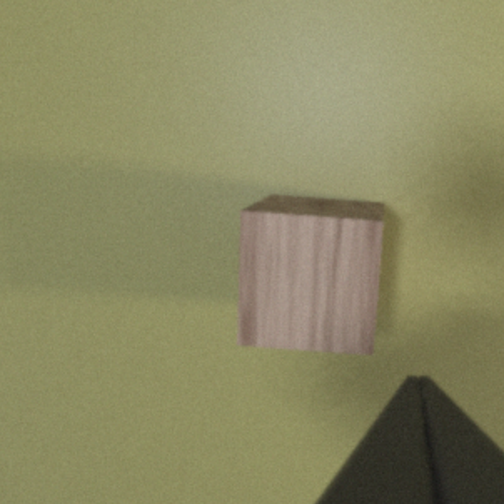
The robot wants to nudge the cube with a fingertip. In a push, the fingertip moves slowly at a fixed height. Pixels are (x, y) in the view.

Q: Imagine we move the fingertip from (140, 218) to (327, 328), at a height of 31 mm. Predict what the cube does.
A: It slides, and turns counterclockwise by about 30° (seen from above).
